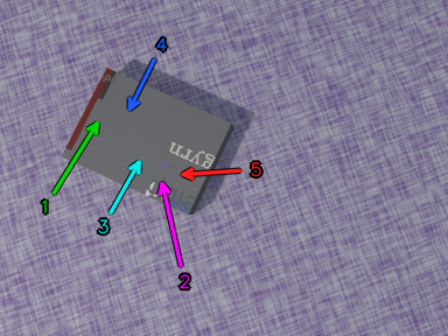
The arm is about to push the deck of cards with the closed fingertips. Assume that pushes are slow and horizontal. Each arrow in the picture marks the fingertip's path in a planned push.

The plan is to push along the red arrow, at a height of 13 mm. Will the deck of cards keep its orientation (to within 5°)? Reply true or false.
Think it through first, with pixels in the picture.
The push goes from [240, 170] to [183, 174].
In the picture, it goes mostly left.
The center of mass is at [150, 141].
The push's line passes below the center of mass.
Pushing left, below the center of mass, turns it clockwise.
Answer: false
